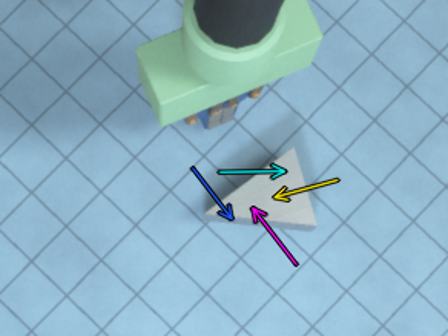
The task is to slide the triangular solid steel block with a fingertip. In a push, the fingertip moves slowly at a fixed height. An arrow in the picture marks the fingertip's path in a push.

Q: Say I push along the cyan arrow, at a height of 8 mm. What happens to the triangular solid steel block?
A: It slides, and turns clockwise by about 20° (seen from above).
